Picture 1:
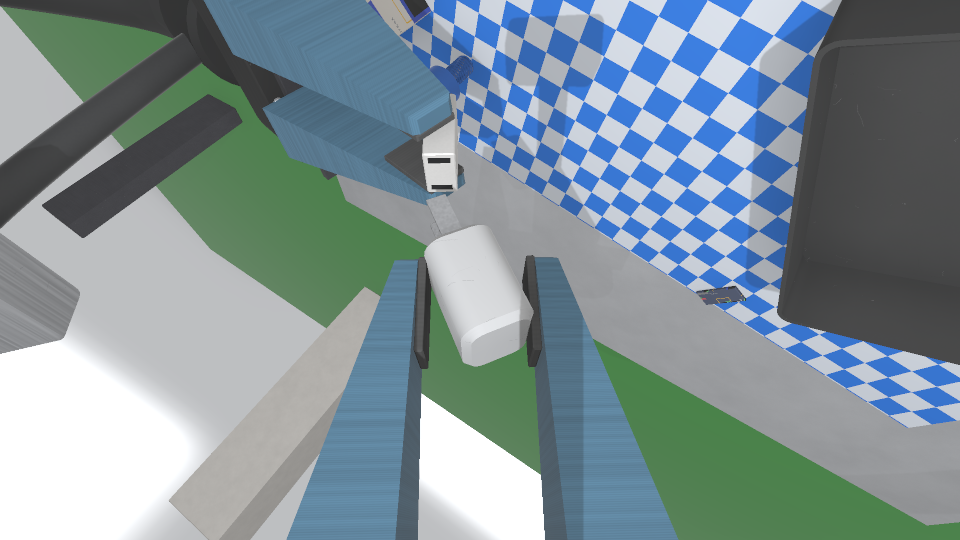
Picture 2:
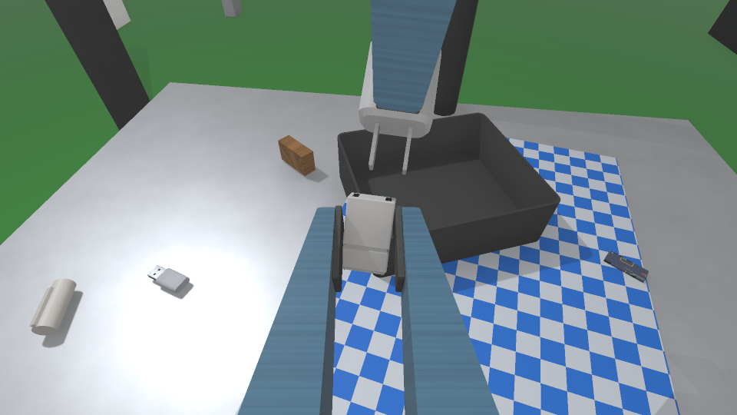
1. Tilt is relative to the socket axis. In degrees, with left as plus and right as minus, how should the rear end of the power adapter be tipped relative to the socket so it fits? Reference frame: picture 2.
+2°
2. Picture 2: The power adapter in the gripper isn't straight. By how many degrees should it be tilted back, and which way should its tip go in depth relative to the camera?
22°, tip away from the camera
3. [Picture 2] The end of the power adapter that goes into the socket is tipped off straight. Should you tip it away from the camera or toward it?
away
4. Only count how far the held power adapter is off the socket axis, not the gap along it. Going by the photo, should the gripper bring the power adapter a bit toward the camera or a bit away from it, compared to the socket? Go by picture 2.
A bit away from the camera, 1.5 mm.
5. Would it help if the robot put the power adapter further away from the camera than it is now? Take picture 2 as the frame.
Yes
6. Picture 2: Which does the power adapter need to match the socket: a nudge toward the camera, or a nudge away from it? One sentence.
It needs a nudge away from the camera.
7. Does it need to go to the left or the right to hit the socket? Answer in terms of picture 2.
left
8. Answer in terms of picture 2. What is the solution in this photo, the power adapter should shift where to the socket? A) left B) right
A
